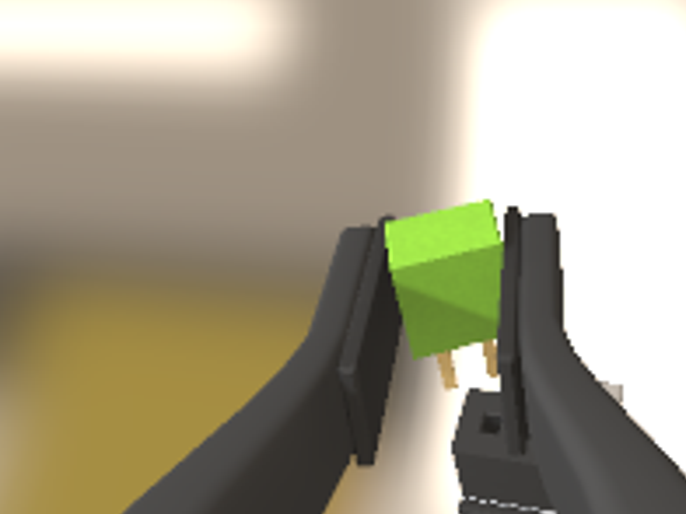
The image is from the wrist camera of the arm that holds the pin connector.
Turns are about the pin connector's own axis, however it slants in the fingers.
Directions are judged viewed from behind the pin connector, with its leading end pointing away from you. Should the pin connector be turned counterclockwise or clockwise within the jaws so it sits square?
clockwise

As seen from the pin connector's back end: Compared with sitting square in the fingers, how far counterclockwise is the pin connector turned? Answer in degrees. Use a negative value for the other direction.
+11.9

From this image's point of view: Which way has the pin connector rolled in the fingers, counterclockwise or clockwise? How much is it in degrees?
11.9° counterclockwise

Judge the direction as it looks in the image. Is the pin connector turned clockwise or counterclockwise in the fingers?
counterclockwise
